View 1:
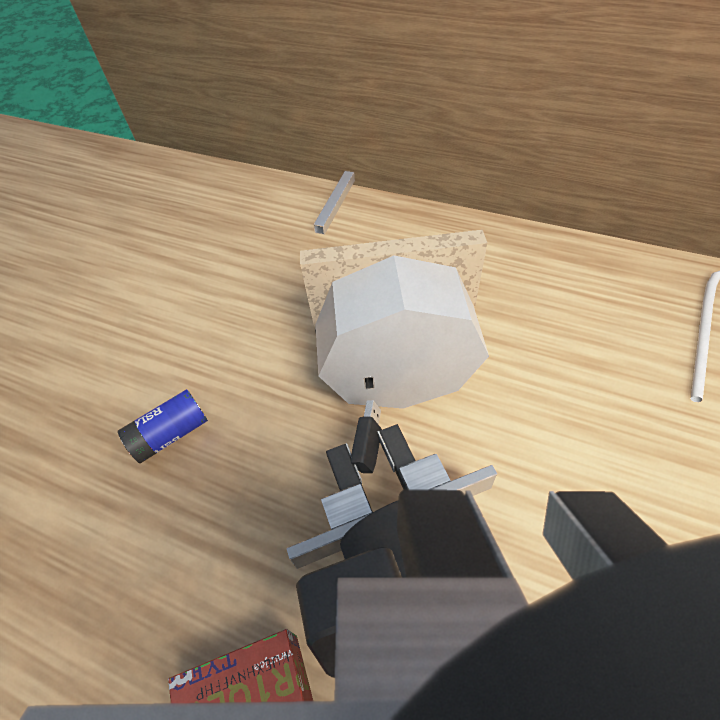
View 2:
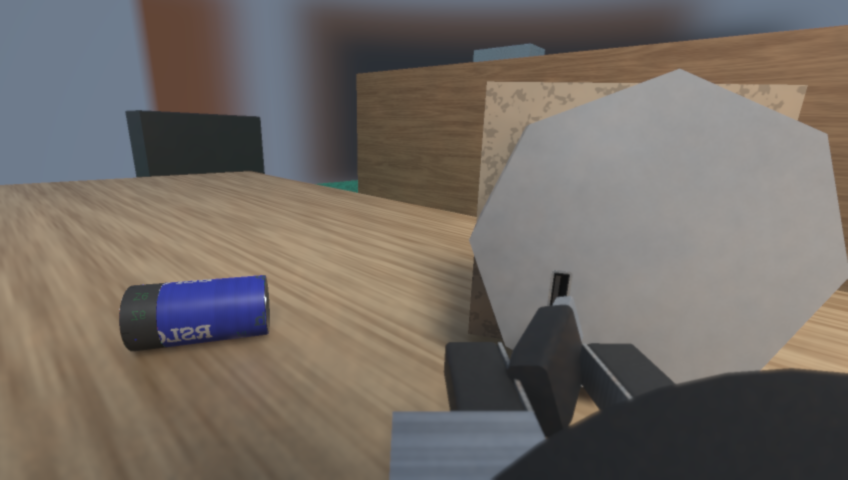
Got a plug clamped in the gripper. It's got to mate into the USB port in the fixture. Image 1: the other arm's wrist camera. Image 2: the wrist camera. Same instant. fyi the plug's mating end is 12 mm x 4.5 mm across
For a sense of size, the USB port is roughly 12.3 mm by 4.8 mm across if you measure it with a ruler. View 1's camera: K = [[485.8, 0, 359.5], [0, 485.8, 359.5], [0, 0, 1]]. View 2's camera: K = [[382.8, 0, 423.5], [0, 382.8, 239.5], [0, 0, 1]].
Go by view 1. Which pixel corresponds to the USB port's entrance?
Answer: (369, 383)
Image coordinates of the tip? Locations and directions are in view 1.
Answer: (374, 405)
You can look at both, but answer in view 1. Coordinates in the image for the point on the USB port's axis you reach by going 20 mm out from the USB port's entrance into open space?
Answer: (372, 411)
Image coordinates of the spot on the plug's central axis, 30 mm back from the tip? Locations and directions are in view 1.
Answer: (365, 451)
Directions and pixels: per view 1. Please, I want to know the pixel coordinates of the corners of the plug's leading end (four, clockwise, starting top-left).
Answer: (366, 400), (373, 399), (381, 410), (374, 410)
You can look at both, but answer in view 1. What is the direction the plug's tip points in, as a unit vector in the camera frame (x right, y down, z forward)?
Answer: [0.18, -0.82, 0.54]
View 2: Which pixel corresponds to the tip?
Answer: (569, 316)
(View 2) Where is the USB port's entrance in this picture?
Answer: (559, 291)
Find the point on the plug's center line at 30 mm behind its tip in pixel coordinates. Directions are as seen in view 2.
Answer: (546, 374)
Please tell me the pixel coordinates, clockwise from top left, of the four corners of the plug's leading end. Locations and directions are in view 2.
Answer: (556, 297), (572, 295), (583, 336), (566, 337)
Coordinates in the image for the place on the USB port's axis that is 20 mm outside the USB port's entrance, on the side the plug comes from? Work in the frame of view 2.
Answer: (567, 320)
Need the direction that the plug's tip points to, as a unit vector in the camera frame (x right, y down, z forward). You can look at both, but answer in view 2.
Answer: [0.49, -0.24, 0.84]
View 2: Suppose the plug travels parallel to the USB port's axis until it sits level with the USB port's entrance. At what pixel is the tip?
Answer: (563, 294)
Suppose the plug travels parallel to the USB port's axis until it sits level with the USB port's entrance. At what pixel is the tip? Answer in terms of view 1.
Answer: (371, 383)
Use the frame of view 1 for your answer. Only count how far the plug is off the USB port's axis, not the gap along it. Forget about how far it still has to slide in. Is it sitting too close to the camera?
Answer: No
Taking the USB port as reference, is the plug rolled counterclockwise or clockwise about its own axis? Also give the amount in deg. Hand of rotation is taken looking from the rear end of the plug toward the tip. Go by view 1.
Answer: counterclockwise, 21.3°
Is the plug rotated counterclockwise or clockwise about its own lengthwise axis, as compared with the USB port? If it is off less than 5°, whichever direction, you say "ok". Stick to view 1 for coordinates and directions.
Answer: counterclockwise
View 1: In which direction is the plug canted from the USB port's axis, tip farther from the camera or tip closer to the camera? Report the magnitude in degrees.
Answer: closer, 0.5°
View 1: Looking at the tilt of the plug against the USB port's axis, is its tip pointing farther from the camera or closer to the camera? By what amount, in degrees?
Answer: closer, 0.5°
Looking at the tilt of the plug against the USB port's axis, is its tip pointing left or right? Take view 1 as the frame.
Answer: right
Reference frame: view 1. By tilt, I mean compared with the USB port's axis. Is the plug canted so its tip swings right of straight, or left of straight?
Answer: Right
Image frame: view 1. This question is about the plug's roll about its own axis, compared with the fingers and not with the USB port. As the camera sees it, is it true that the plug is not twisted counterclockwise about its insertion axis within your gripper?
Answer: No
